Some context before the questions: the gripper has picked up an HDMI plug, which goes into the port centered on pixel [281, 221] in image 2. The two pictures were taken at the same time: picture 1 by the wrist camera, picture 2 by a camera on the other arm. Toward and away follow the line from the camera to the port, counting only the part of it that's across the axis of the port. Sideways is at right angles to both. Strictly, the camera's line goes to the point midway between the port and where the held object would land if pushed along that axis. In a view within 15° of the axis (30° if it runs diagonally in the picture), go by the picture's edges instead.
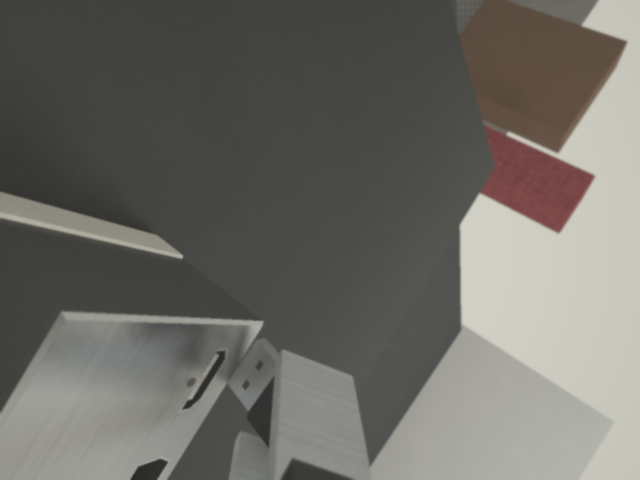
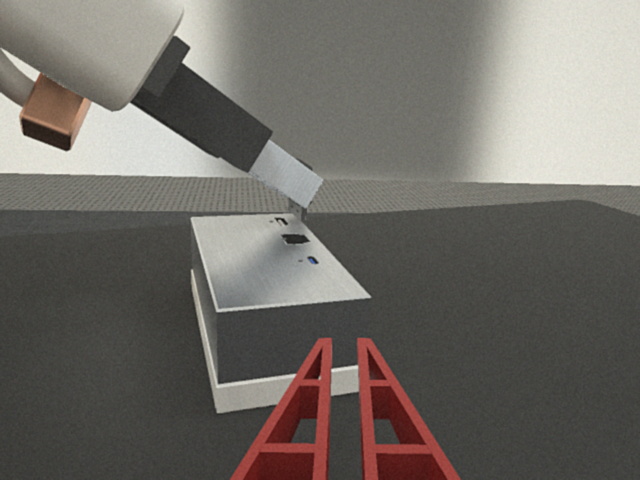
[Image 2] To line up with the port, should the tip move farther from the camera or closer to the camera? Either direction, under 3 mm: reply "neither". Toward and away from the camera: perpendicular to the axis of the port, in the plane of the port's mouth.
closer
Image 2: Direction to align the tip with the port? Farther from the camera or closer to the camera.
closer
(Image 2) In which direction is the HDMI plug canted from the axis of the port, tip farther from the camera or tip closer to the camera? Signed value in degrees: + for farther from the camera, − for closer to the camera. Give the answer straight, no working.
10
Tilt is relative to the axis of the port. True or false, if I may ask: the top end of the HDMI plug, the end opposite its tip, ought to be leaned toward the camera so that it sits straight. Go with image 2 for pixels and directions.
False
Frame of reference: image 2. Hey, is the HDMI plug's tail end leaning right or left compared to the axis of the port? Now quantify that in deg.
1 degree left
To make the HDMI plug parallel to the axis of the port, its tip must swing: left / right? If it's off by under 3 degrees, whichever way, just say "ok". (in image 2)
ok
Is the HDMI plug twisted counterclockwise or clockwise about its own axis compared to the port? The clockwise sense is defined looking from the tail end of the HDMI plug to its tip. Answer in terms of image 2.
counterclockwise
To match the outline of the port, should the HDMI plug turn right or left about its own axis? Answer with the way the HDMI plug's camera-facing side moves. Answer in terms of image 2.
left
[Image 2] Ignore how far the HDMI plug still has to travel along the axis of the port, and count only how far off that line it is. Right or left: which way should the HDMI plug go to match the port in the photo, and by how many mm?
Left, 8.5 mm
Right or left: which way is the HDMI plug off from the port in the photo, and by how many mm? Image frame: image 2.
Right, 8.5 mm
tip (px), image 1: (248, 359)
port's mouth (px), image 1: (206, 379)
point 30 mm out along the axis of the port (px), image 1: (316, 478)
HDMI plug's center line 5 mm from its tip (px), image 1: (261, 375)
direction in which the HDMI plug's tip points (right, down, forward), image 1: [-0.65, -0.62, 0.44]
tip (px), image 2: (298, 215)
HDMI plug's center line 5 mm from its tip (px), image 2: (298, 206)
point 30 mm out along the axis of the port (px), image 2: (283, 163)
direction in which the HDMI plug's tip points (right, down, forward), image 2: [-0.04, 0.88, 0.48]
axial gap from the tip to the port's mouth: 1.3 mm
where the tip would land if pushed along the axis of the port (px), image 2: (298, 217)
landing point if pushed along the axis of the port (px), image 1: (243, 355)
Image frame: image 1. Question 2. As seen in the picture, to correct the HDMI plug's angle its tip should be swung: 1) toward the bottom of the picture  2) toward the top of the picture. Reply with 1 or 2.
1
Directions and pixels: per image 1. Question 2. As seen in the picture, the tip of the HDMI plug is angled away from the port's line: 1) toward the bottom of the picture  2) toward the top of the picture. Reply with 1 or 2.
2
